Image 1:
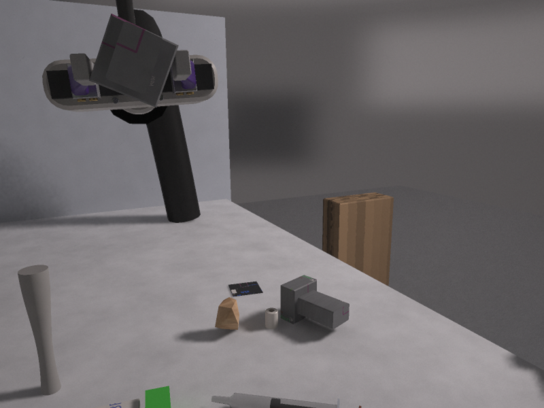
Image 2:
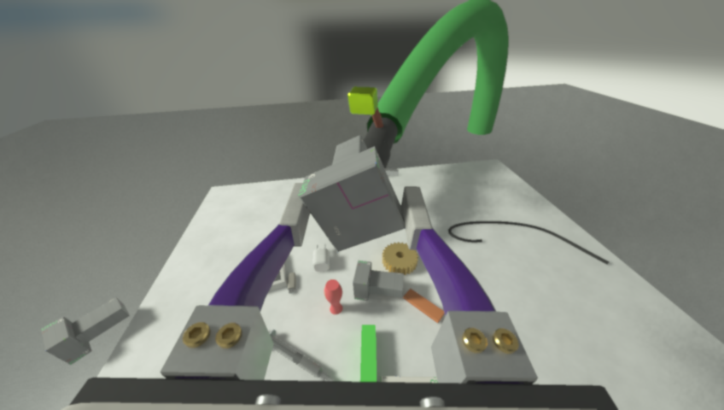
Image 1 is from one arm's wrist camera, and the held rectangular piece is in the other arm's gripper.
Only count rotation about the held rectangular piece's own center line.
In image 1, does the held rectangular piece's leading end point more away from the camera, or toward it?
toward

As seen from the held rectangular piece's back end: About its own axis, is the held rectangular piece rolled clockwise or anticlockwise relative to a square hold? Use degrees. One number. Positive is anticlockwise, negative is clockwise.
+26.8

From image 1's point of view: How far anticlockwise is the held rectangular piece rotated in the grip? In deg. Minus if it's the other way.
-26.8

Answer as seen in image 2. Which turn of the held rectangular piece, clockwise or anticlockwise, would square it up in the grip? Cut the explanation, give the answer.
clockwise
